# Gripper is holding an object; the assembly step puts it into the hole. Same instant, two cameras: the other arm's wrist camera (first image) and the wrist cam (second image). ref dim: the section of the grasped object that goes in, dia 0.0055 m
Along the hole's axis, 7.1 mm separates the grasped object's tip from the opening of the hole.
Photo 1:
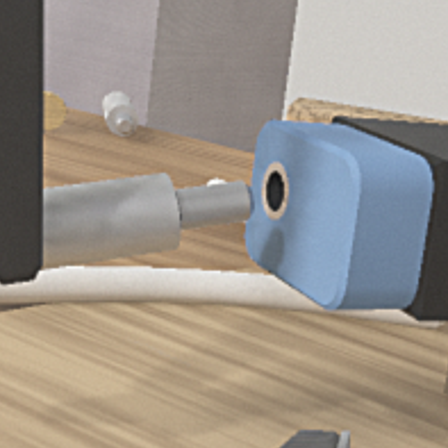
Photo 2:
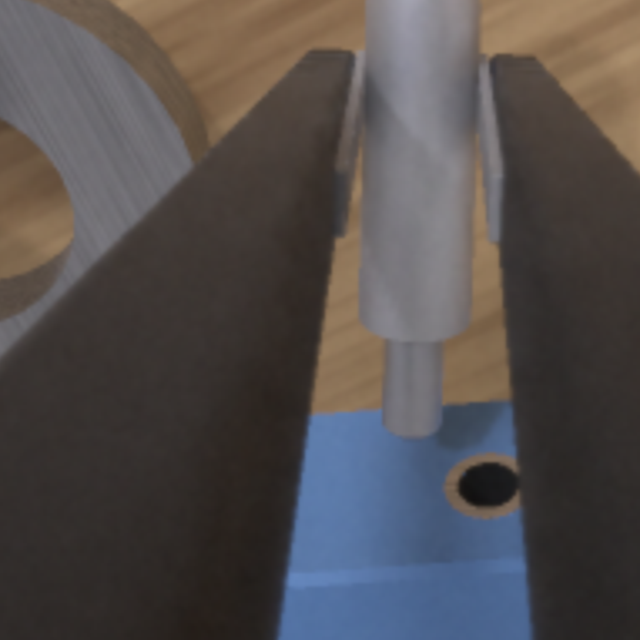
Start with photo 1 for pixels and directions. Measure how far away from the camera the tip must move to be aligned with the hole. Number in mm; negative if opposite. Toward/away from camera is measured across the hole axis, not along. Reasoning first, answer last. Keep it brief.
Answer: Photo 1: tip at [249, 199], hole at [275, 191]
Photo 2: tip at [411, 429], hole at [488, 485]
Let g be the gap along the axis, d the offset away from photo 1's camera, and s the offset downward in photo 1
s ≈ 1.3 mm
In photo 1 it looks 3.4 mm out along the axis: 0.89 g + 0.46 d = 3.4
In photo 2 it looks -6.5 mm across the axis (right is positive): 0.98 d - 0.19 s = -6.5
Solving: g = 7.1 mm, d = -6.4 mm
So: +6.4

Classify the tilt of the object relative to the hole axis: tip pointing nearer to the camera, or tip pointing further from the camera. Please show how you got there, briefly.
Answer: If it were straight, the object would be seen about 64° from end-on
It's seen about 74° from end-on
Its back end leans 74 - 64 = 10° further from the camera, so its tip points nearer to the camera
So: Nearer

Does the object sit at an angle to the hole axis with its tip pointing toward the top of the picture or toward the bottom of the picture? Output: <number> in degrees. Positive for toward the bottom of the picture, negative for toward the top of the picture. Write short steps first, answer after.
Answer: Tip at [249, 199]
20 mm back along its center line: [101, 221]
If it were straight, that would be at [106, 195]
The difference has a component of 26.1 px toward the bottom of the picture
At about 7.83 px/mm, that's 26.1 / 7.83 = 3.3 mm
Its back end leans asin(3.3 / 20) = 9° that way, so its tip points toward the top of the picture
So: -9

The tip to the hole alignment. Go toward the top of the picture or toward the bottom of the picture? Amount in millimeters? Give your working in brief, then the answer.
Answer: Tip at [249, 199], hole at [275, 191]
Gap along the axis ≈ 7.1 mm
Pushed straight in, it lands at [296, 201]
Its miss has a component of 9.5 px toward the bottom of the picture
Scale that way ≈ 7.13 px/mm
Offset = 9.5 / 7.13 = 1.3 mm
So: 1.3 mm up
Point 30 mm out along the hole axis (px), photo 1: [67, 183]
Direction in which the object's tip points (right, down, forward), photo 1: [0.90, -0.16, 0.41]
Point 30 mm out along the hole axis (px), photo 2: [460, 207]
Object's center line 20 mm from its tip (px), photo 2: [417, 220]
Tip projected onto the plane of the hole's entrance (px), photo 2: [418, 491]

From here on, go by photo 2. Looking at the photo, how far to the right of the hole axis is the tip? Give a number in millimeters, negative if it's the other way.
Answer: -6.5

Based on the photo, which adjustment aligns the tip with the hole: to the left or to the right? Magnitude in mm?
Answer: 6.5 mm right

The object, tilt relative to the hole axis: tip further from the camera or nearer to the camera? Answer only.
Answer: Nearer

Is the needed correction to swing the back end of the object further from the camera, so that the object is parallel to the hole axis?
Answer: No
